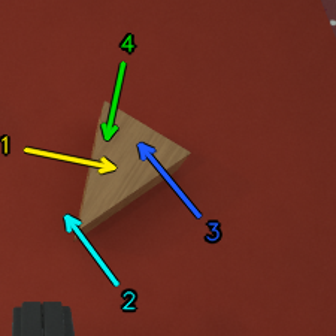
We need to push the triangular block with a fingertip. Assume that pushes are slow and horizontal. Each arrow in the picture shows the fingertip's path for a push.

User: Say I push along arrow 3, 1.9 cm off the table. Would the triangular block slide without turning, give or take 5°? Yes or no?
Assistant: No
